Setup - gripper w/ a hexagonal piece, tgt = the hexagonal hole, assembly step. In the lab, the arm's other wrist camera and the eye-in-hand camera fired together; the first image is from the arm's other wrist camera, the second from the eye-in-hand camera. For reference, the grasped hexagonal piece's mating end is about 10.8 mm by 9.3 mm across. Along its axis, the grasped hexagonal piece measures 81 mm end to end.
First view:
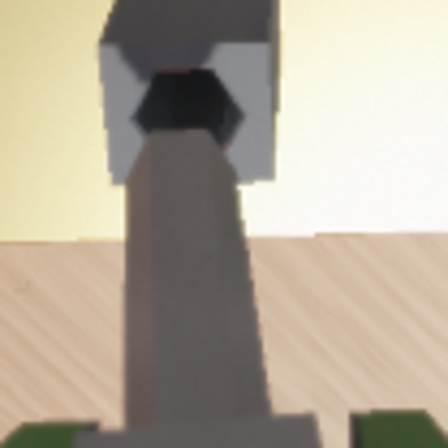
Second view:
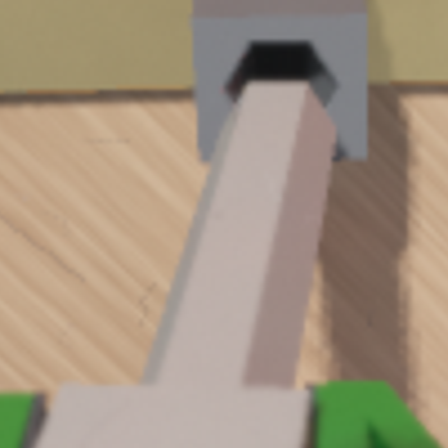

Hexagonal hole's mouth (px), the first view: (187, 116)
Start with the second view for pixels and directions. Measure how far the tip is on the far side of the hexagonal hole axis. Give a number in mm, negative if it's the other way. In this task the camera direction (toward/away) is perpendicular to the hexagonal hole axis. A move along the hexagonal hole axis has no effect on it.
-1.2
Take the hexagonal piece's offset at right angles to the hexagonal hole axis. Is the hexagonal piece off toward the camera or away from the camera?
toward the camera
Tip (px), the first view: (181, 175)
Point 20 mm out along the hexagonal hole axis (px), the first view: (172, 195)
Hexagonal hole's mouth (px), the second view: (281, 90)
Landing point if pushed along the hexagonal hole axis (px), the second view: (278, 79)
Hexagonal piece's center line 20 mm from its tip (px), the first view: (187, 267)
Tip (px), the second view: (279, 129)
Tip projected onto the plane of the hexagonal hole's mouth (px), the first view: (190, 127)
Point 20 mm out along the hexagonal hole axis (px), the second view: (282, 174)
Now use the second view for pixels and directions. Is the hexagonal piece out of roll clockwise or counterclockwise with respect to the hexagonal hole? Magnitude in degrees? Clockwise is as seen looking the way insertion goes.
0°
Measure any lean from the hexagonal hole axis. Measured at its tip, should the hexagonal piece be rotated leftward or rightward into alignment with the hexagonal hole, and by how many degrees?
Leftward, 6°
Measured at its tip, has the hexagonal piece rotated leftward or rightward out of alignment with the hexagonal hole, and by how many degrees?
Rightward, 6°
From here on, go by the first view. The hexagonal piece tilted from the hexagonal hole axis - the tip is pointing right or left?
Left
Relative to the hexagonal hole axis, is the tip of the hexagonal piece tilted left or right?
Left
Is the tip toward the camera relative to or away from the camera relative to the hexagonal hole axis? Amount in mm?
Away, 1.1 mm
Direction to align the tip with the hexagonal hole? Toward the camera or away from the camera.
Toward
